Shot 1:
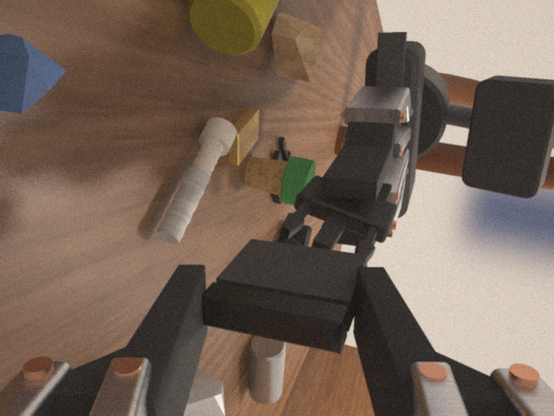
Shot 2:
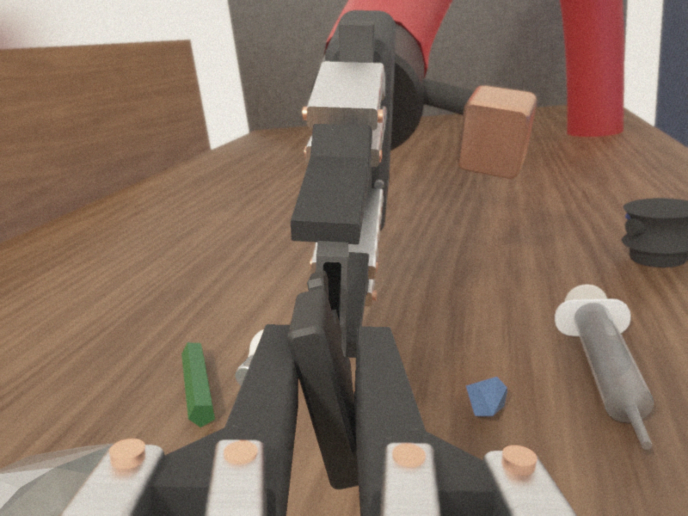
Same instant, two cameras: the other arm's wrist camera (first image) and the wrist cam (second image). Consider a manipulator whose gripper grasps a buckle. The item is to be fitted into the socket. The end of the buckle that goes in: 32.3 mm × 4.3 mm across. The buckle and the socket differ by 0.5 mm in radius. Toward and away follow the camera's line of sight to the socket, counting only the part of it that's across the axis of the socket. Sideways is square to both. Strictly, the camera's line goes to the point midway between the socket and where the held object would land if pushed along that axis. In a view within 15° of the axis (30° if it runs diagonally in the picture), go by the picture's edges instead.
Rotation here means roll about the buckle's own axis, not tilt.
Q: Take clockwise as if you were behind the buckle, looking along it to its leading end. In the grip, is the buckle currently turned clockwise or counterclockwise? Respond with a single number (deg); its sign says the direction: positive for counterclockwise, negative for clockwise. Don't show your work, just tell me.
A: 15.7
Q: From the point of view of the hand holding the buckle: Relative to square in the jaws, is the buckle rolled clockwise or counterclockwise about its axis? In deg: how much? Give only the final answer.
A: counterclockwise, 15.7°
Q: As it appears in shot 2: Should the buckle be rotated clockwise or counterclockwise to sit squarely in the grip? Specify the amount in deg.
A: clockwise, 15.7°
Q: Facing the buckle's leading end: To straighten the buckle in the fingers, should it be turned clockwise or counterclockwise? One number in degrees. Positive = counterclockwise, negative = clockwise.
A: 15.7
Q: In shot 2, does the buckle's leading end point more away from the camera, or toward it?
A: away
